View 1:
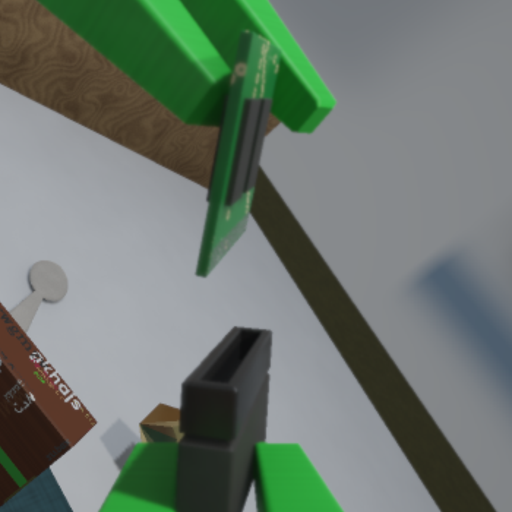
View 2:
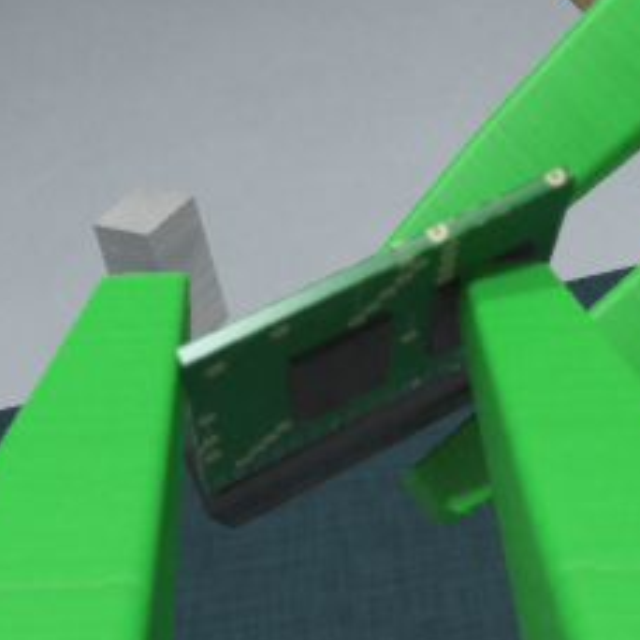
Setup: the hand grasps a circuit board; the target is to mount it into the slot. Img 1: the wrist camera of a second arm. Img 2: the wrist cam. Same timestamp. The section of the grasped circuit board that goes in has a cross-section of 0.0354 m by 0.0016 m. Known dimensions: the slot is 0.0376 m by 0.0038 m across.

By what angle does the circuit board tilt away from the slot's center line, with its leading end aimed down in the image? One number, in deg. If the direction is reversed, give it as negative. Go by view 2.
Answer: +12

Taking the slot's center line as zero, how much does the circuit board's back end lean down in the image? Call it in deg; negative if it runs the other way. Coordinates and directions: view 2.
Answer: -12

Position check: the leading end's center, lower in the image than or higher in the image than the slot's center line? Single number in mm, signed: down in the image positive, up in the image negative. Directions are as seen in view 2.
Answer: +3.0

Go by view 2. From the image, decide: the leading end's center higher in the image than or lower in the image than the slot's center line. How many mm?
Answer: 3.0 mm lower

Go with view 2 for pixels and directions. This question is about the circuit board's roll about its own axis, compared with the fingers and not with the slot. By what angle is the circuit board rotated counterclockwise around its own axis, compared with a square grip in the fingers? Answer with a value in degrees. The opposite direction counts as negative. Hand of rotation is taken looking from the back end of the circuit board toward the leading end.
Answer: +24

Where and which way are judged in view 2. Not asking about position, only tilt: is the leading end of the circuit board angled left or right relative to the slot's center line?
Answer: left
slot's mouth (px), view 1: [234, 351]
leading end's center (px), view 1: [224, 250]
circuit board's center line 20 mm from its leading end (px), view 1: [247, 128]
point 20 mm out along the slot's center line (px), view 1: [242, 228]
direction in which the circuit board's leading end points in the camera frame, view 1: [-0.17, 0.96, 0.22]
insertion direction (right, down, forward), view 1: [-0.05, 1.00, 0.06]
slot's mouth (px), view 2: [366, 394]
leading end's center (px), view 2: [369, 404]
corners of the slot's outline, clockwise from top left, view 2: [204, 459], [506, 300], [524, 332], [218, 494]
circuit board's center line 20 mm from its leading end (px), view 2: [377, 325]
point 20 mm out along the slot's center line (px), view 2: [362, 366]
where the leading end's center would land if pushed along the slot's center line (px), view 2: [371, 423]
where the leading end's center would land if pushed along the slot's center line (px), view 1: [218, 348]

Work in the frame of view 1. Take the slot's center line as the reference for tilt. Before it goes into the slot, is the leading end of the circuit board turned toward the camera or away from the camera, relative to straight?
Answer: away

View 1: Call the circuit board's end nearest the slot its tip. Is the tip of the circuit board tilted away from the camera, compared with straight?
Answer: Yes

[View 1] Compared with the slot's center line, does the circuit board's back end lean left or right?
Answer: right
